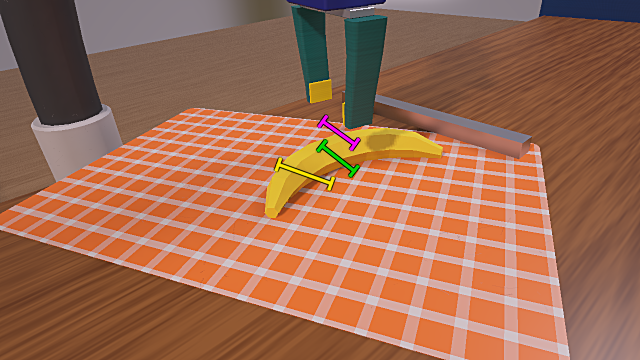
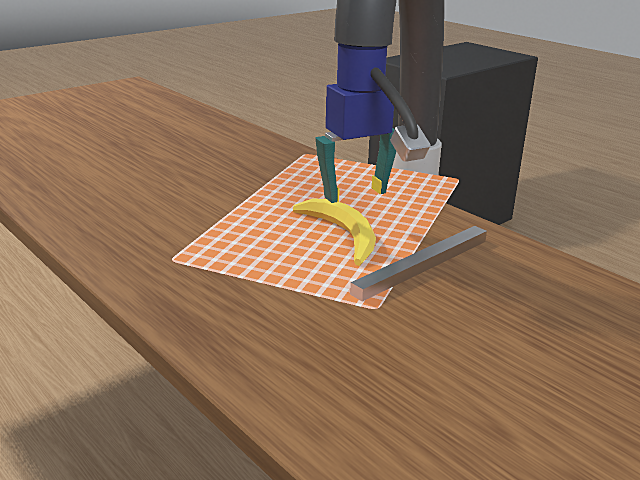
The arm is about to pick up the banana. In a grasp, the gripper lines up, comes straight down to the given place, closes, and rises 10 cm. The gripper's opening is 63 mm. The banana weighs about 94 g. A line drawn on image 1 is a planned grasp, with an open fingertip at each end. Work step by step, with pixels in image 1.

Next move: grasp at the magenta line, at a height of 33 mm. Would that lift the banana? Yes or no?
Open fingertips: (322, 121) and (354, 144)
Way in: clear.
Between the pads: nothing. They close 6 mm short of it.
Answer: No
